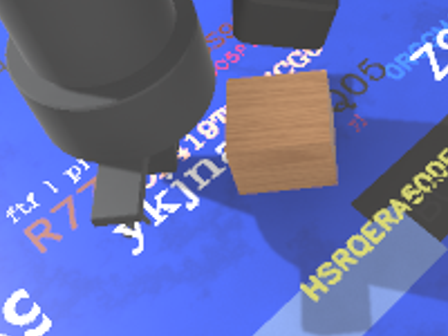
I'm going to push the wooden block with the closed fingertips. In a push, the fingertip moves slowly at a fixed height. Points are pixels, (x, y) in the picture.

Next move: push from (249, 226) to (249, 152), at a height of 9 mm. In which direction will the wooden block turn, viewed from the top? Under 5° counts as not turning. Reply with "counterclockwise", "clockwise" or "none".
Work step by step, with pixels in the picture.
In the picture, it goes mostly up.
The center of mass is at (282, 132). Projected to the push's height, it's at (285, 143).
The push's line passes left of the center of mass.
Pushing up, left of the center of mass, turns it clockwise.
Answer: clockwise
